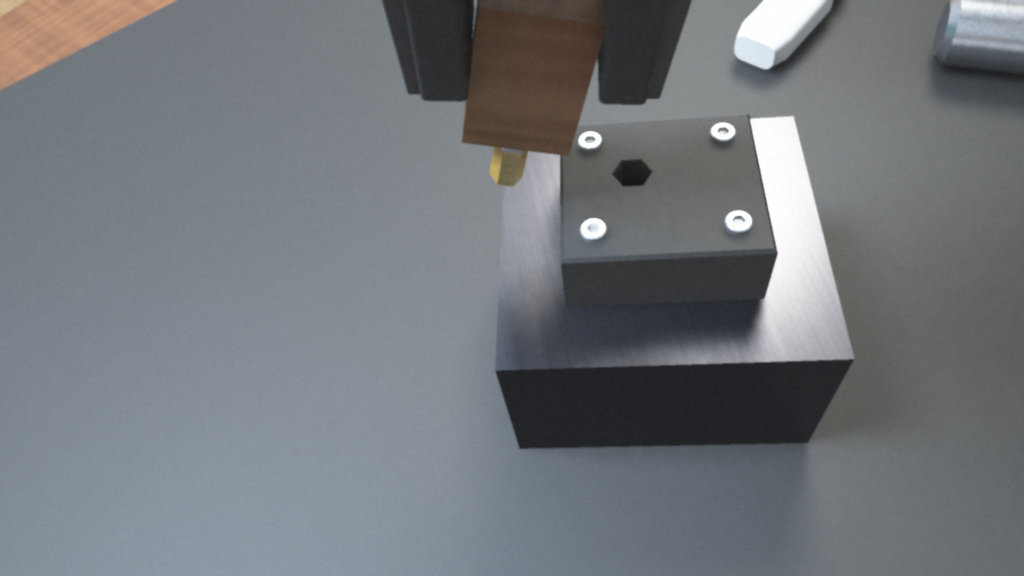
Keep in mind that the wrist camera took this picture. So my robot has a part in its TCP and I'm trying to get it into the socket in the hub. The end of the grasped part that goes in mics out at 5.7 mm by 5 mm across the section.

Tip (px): (505, 175)
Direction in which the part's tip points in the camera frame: [-0.15, 0.58, 0.80]
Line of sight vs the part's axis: 45°
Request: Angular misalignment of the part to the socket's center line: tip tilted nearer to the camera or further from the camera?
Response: Nearer
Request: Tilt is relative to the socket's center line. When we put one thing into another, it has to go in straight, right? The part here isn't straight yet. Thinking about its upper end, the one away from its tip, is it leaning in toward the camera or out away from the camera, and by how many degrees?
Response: Out away from the camera, 2 degrees.
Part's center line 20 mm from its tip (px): (524, 82)
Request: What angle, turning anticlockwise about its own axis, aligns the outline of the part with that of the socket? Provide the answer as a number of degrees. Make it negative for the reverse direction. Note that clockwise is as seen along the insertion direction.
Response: 0
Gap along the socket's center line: 2.7 mm
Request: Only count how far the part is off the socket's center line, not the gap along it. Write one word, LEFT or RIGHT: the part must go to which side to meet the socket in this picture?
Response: RIGHT
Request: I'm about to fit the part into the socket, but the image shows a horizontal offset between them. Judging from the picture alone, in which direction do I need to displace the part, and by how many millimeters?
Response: Right, 21.6 mm.
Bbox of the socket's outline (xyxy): [613, 159, 650, 185]
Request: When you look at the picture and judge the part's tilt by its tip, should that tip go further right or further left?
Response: The tip should go further right.
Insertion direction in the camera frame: [0.12, 0.55, 0.83]
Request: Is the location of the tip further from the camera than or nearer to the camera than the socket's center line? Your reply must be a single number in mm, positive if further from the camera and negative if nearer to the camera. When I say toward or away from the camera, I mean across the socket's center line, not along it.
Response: -0.3
